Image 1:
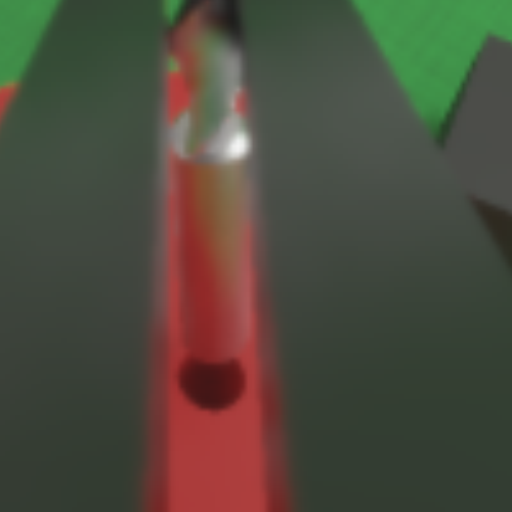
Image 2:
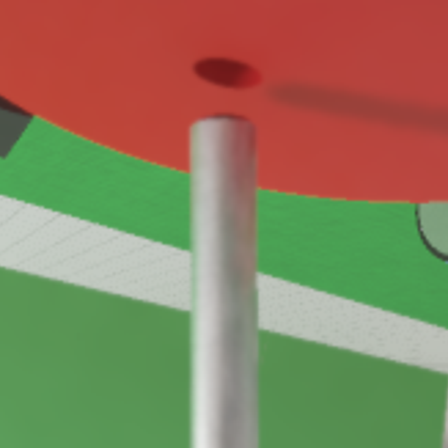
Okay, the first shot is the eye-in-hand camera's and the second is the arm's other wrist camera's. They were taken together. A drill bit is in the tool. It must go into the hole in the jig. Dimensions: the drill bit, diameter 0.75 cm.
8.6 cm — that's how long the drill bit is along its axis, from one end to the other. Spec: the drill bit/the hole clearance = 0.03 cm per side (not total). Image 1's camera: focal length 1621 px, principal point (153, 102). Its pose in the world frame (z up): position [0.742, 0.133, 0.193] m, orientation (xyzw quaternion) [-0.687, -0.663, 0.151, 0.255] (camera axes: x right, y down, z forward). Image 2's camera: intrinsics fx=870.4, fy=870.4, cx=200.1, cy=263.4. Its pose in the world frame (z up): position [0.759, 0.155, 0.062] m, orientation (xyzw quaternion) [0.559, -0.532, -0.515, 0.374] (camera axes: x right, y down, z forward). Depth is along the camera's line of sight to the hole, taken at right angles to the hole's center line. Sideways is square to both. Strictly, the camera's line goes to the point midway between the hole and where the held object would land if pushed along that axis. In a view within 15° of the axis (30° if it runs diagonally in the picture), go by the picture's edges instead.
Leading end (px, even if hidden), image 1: (214, 337)
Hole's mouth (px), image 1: (211, 378)
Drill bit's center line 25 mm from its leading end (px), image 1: (210, 210)
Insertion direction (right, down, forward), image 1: [-0.13, 0.55, 0.82]
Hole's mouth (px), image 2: (227, 73)
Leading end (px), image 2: (223, 121)
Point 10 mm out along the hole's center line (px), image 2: (212, 157)
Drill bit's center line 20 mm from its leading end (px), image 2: (224, 295)
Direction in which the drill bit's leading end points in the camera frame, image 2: [0.00, -0.99, 0.11]
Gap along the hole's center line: 4.5 mm
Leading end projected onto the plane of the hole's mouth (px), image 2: (230, 84)
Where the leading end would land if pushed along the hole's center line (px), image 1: (208, 354)
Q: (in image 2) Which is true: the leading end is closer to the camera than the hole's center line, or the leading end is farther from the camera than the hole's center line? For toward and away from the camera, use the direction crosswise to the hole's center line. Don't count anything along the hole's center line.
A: Farther
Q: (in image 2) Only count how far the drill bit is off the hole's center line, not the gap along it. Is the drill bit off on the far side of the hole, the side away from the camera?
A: Yes
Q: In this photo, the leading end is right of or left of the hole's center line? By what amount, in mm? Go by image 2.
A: 0.6 mm right
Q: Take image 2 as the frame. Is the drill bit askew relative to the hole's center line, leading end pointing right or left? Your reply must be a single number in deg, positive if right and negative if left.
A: -10.3
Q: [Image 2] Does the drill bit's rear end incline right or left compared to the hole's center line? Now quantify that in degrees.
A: 10.3 degrees right
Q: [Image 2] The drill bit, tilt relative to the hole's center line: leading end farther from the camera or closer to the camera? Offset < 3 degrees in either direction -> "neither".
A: Closer
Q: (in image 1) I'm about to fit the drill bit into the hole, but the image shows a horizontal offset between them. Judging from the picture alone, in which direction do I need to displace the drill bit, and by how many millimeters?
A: Right, 1.4 mm.
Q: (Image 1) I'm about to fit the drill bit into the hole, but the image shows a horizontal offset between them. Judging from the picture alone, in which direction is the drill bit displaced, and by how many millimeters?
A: Left, 1.4 mm.
